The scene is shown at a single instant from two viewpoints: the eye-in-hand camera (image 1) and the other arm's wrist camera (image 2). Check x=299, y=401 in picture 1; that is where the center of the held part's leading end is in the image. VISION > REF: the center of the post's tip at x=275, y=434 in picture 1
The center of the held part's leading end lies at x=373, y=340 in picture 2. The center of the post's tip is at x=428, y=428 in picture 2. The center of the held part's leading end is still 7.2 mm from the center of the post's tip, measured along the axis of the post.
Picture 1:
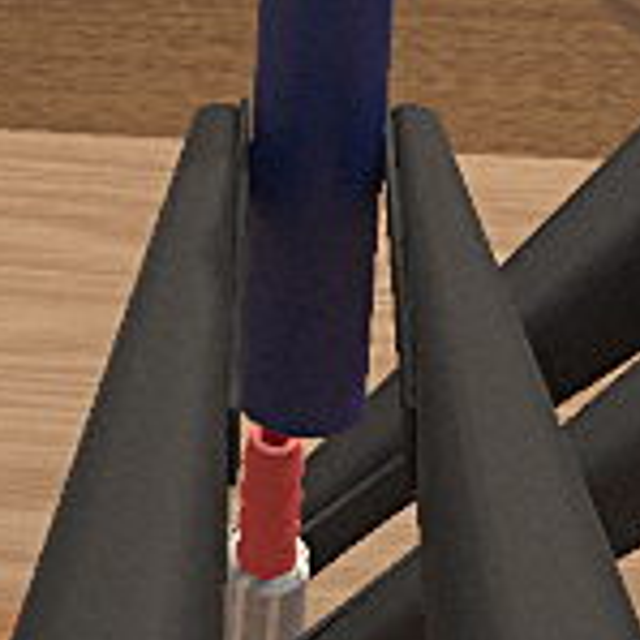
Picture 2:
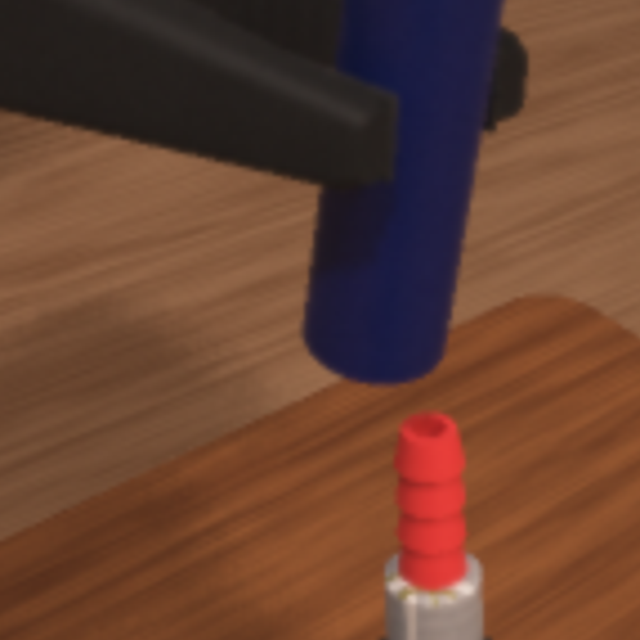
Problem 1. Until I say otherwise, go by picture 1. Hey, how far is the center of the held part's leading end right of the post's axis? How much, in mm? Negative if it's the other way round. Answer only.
1.9
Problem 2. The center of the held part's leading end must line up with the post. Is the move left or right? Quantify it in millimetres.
left, 1.9 mm
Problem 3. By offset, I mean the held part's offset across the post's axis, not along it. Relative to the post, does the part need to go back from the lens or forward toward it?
Back from the lens, 3.7 mm.
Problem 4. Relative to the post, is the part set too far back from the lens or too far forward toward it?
Too far forward toward the lens, 3.7 mm.
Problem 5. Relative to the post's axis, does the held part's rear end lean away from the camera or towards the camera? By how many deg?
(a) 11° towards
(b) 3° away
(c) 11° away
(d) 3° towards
c
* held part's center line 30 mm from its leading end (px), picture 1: x=322, y=58
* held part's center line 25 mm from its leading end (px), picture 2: x=414, y=60
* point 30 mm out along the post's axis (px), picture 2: x=418, y=71
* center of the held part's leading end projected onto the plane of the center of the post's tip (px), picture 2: x=376, y=420
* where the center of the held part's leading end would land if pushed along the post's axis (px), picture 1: x=294, y=470
